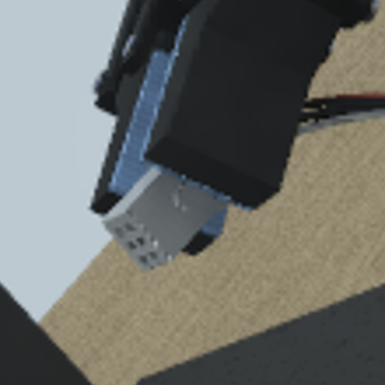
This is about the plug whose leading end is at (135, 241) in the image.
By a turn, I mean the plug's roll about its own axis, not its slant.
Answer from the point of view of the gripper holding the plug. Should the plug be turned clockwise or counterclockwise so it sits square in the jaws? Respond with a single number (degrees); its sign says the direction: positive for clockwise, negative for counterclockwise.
9
